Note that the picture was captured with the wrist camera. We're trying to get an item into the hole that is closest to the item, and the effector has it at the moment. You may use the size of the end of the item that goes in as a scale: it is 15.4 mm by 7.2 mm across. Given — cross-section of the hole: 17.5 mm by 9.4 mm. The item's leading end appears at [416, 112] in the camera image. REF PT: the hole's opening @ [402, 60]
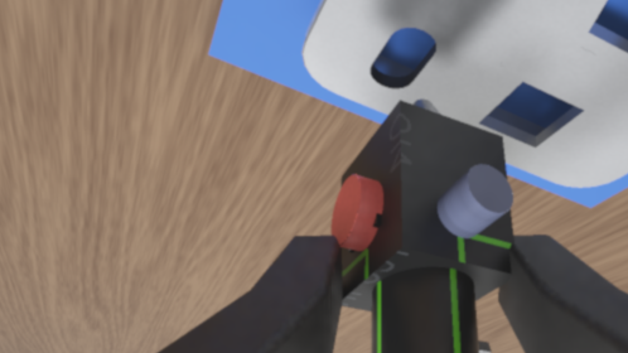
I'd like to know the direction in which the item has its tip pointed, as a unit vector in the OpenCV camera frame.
[0.01, -0.90, 0.43]
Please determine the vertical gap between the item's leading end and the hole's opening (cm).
0.88
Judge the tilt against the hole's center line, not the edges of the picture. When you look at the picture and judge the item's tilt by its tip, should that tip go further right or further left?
The tip should go further right.
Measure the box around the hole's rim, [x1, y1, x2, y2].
[370, 27, 436, 88]
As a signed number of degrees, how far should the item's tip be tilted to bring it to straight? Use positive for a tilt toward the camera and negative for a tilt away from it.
+3°
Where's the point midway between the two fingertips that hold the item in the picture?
[420, 271]
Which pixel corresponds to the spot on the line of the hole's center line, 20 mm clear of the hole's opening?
[389, 143]
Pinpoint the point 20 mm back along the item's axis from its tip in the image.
[419, 197]
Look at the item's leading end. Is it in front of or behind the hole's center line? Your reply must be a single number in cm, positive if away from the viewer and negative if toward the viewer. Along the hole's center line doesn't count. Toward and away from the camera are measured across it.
+0.43
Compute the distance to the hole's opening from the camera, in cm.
12.4 cm
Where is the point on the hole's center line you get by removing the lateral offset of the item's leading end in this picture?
[396, 95]
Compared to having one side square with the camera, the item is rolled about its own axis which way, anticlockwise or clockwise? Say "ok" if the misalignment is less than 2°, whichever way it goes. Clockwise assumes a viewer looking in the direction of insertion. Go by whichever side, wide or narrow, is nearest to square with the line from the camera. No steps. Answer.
Clockwise
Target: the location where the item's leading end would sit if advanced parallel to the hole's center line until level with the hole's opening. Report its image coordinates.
[420, 78]
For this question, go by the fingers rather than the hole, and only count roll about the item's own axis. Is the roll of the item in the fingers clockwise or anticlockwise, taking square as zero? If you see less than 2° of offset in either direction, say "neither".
Clockwise
